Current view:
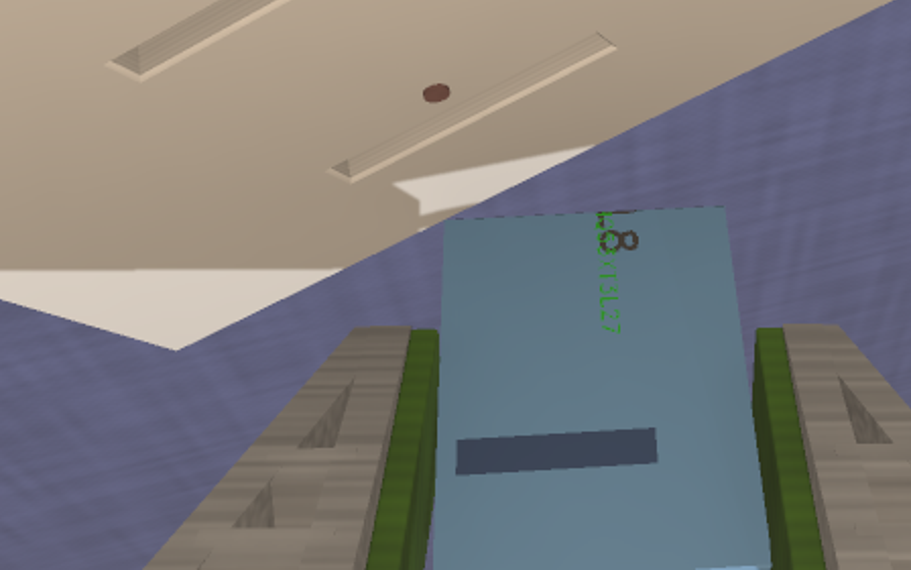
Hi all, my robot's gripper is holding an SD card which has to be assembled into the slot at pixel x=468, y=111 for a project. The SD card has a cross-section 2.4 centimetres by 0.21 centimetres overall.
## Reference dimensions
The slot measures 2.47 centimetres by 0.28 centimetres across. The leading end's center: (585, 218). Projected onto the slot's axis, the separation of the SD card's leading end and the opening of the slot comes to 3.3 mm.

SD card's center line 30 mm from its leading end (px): (602, 557)
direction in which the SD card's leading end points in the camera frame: [-0.08, -0.68, 0.72]
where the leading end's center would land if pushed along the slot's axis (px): (576, 184)
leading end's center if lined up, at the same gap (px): (477, 148)
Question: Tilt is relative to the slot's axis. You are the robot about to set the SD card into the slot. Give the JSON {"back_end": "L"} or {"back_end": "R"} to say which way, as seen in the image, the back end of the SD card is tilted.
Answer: {"back_end": "L"}
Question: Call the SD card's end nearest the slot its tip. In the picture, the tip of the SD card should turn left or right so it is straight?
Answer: left
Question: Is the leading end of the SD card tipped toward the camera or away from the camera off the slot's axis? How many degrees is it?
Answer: away, 12°
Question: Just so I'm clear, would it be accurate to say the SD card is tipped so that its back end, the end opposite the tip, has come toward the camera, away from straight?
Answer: Yes
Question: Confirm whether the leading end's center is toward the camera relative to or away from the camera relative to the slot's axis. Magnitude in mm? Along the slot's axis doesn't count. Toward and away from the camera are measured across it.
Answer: away, 17.0 mm
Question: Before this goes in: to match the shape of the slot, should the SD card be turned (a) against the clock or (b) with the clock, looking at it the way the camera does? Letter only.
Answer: a
